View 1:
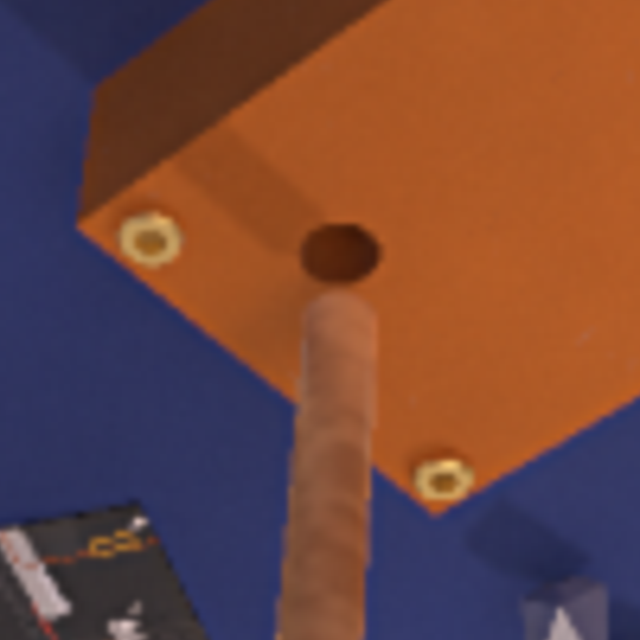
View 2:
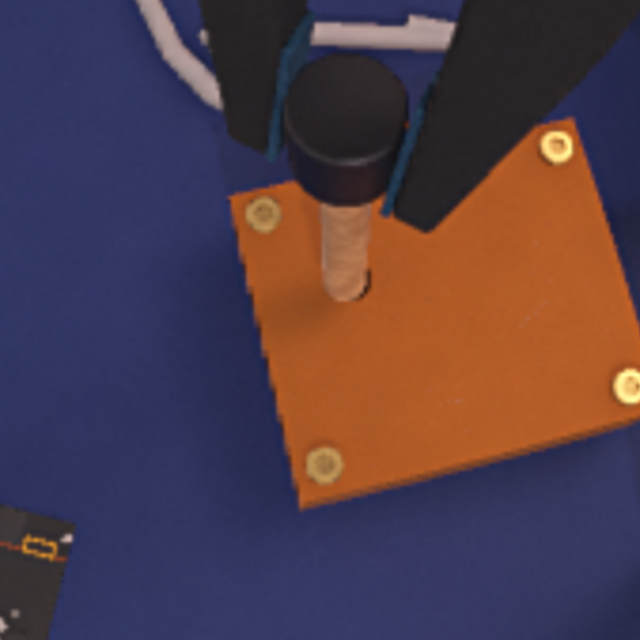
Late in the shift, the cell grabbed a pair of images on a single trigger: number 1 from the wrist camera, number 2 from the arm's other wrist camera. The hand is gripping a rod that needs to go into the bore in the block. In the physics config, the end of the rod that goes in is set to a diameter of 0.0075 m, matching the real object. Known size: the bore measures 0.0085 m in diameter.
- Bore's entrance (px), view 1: (339, 254)
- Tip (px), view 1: (340, 319)
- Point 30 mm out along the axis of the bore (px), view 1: (345, 464)
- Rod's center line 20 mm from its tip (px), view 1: (331, 457)
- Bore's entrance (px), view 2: (348, 278)
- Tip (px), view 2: (344, 281)
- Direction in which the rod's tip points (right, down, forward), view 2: [0.14, 0.33, 0.93]
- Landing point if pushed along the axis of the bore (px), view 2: (342, 291)
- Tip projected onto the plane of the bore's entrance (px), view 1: (339, 273)

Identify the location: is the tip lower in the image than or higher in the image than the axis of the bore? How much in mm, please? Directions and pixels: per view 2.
2.3 mm lower

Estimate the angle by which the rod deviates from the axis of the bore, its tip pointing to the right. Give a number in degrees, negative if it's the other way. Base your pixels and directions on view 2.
2.3

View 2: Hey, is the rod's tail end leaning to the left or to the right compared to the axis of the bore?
Left

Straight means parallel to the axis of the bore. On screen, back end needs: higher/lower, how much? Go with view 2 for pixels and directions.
Lower, 3.2°

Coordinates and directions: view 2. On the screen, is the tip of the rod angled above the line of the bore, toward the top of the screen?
No

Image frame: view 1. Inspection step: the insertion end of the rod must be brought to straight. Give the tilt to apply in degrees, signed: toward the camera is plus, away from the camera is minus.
1.8°
